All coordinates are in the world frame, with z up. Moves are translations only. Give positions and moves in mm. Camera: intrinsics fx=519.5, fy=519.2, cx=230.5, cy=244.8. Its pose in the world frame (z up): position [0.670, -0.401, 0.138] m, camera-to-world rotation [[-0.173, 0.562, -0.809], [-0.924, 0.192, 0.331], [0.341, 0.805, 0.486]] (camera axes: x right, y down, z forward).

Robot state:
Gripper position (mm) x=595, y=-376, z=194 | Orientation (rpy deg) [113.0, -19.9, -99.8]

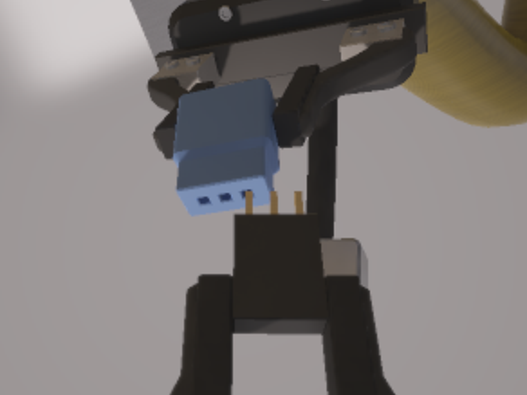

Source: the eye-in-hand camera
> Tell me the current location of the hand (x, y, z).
x=595, y=-376, z=194

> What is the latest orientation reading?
[113.0, -19.9, -99.8]
